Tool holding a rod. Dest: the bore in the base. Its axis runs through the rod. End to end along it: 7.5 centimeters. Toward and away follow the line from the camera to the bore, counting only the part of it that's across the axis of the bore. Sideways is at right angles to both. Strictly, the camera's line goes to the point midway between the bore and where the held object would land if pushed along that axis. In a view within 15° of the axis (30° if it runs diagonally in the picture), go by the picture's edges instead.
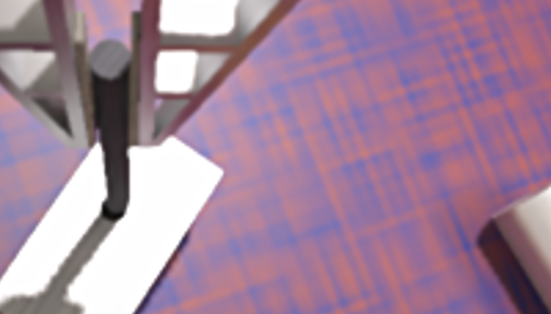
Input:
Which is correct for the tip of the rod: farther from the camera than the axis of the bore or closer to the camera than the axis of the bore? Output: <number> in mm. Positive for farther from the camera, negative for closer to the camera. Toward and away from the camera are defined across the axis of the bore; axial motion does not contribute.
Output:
1

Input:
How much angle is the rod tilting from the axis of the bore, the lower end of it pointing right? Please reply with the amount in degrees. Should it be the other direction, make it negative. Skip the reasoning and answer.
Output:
9

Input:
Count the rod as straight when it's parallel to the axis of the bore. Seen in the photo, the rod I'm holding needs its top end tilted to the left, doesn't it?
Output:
No
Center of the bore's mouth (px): (114,207)
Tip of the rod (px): (118,200)
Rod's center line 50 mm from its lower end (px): (113,121)
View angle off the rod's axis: 16°
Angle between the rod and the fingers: 0°
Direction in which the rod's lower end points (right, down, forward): [-0.02, 0.18, 0.98]
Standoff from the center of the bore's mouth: 3 mm
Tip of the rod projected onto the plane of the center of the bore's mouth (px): (116,204)
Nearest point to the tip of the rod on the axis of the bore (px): (116,204)
